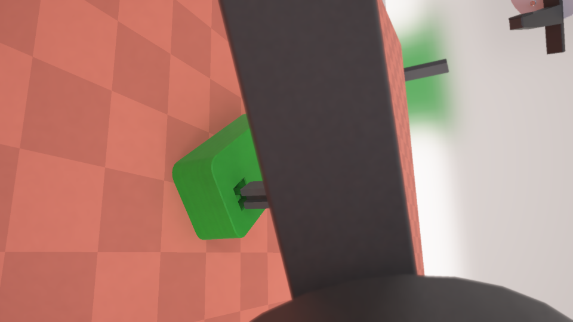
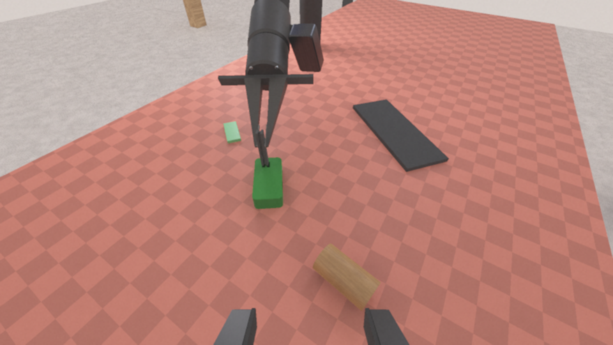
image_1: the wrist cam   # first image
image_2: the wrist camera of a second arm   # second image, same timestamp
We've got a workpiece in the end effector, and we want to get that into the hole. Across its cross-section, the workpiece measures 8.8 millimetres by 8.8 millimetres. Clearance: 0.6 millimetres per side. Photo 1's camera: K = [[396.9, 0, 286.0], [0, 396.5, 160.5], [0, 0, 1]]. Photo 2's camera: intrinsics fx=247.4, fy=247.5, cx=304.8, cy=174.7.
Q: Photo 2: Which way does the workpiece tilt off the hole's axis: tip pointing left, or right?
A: right
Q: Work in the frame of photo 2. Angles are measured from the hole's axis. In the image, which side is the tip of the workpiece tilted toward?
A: Right
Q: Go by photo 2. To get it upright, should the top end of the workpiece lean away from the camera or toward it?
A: toward
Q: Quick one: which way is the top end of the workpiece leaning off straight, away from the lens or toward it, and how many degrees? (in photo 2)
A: Away from the lens, 3°
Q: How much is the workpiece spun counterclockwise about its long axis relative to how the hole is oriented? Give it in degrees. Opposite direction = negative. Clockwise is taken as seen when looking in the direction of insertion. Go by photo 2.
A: -6
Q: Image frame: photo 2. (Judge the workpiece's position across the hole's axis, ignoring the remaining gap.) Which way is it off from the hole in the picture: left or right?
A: Left
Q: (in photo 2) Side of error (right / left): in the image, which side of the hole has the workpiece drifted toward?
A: Left
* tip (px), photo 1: (247, 195)
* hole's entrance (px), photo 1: (243, 193)
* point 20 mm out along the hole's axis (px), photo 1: (285, 189)
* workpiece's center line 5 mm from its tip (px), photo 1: (257, 194)
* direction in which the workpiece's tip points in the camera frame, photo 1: [-0.89, 0.08, 0.45]
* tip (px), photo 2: (265, 163)
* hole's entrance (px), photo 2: (265, 164)
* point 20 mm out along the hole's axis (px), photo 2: (264, 153)
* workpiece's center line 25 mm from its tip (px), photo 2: (262, 149)
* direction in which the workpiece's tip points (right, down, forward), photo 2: [0.02, 0.71, 0.70]
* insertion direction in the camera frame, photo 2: [-0.02, 0.68, 0.73]
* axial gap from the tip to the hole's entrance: 1.8 mm
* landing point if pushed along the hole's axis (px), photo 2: (265, 164)
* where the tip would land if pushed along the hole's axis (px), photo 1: (243, 195)
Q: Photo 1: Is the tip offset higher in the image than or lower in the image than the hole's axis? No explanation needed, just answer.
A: lower
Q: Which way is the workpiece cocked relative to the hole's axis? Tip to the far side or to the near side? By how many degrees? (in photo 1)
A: 1° to the far side
